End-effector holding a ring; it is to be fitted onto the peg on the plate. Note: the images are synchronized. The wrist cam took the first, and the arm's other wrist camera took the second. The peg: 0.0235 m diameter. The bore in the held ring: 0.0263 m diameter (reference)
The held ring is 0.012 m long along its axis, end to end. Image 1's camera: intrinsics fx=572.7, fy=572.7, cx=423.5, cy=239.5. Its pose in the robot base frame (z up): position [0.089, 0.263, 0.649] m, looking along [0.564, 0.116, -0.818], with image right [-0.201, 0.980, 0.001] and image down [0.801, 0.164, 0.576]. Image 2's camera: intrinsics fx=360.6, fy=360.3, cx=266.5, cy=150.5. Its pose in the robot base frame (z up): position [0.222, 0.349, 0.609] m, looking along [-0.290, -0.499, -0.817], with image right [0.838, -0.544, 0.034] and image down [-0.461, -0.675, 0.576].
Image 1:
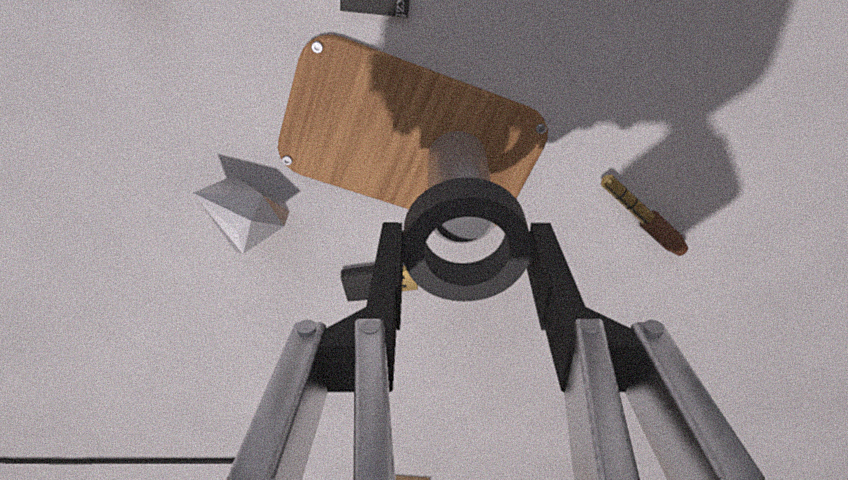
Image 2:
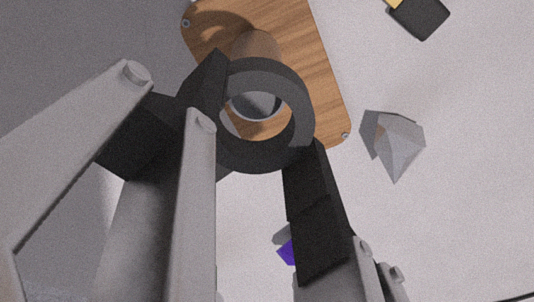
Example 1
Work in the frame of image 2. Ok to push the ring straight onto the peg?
Yes. It's lined up and straight, so slide it straight on.
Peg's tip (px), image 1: (463, 218)
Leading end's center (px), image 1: (464, 230)
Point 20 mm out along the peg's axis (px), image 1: (466, 254)
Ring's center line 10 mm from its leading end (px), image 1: (466, 248)
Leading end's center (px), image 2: (255, 110)
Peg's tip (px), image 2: (257, 97)
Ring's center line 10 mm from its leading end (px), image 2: (255, 124)
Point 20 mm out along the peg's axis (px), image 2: (257, 124)
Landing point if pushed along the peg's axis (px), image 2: (255, 99)
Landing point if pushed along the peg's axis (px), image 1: (463, 216)
